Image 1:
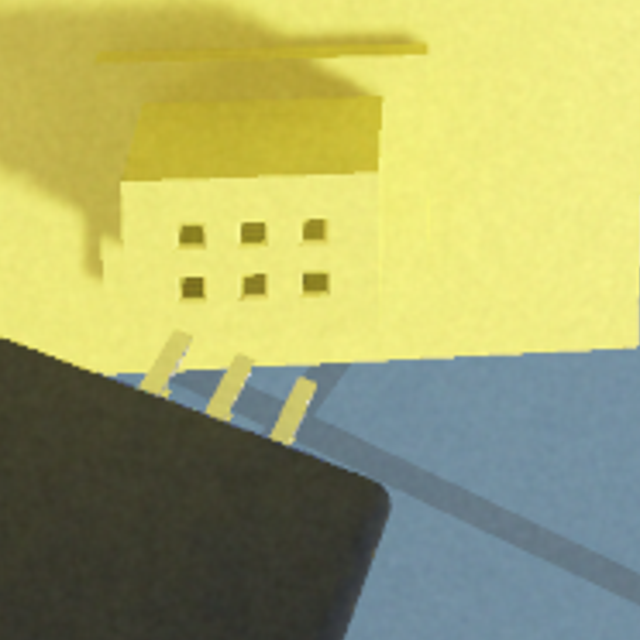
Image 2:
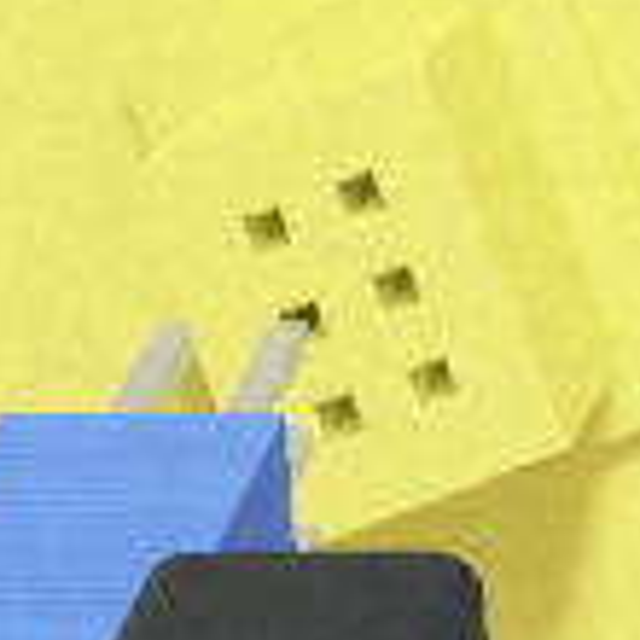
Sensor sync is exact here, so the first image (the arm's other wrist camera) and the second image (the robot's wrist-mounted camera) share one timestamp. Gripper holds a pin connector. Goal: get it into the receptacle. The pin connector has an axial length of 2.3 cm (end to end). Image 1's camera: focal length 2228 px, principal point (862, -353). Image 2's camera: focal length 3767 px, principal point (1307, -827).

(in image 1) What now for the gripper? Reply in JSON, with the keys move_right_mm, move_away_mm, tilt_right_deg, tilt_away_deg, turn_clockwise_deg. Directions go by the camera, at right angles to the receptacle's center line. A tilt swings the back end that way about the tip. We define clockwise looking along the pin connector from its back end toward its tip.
{"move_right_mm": 0.0, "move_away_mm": 0.0, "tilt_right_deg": 11, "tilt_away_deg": 2, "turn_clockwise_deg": -20}
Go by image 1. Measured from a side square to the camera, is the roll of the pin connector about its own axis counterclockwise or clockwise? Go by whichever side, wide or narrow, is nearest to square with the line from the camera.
Counterclockwise
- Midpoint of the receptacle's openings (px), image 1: (252, 260)
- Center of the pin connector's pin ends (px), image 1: (231, 391)
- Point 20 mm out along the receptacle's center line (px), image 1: (202, 574)
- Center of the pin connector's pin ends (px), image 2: (240, 439)
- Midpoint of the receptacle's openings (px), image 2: (348, 310)
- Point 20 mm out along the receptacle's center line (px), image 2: (85, 622)
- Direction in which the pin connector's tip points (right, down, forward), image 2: [0.01, -0.21, 0.98]
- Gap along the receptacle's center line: 9.4 mm
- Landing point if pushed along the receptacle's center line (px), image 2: (348, 310)
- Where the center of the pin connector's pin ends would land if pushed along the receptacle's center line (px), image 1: (252, 260)
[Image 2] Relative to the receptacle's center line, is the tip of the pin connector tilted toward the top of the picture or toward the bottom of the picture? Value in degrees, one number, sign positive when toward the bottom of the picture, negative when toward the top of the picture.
-11
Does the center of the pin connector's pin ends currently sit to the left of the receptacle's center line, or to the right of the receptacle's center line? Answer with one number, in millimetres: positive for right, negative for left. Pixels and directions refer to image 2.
0.0
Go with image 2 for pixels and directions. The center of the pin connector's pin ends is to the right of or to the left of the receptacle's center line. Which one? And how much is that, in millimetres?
0.0 mm
